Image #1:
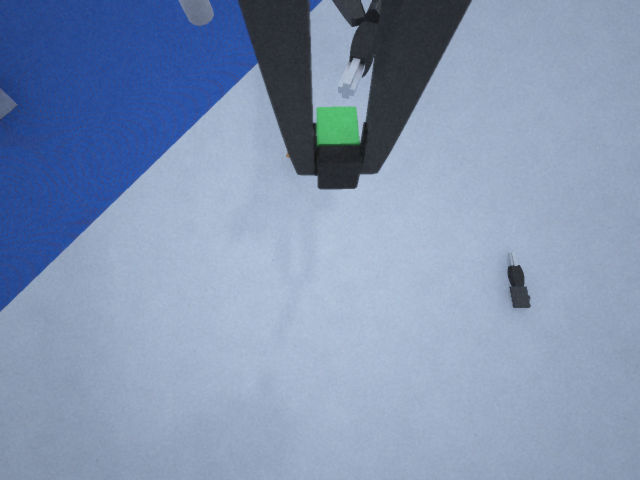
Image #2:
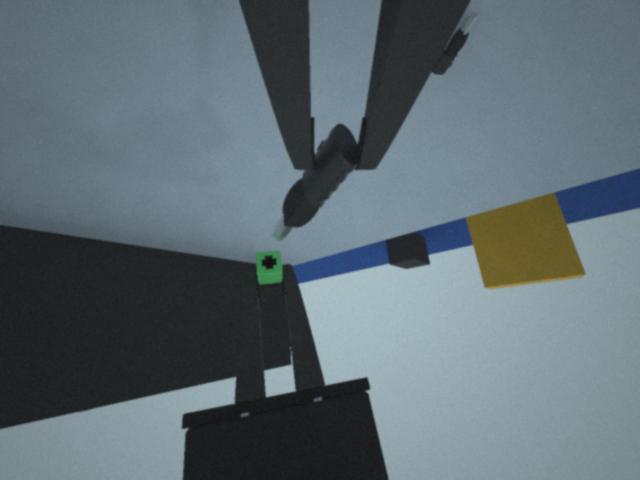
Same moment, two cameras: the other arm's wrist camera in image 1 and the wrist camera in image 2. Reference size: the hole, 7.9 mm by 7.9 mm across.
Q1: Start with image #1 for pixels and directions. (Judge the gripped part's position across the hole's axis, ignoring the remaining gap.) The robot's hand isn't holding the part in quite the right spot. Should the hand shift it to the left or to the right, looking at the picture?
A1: It should shift it to the left.
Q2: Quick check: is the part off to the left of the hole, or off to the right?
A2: It's off to the right.
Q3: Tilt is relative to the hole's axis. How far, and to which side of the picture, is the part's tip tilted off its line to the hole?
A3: 19.9° to the left
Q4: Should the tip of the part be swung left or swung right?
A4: It should be swung right.
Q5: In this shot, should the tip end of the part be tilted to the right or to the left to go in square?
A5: It should be tilted to the right.
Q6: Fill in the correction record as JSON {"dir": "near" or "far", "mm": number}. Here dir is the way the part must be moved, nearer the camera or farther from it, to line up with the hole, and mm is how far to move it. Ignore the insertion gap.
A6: {"dir": "near", "mm": 6.0}
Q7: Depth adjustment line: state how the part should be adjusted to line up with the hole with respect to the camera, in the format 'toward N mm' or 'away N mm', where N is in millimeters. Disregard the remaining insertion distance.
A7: toward 6.0 mm
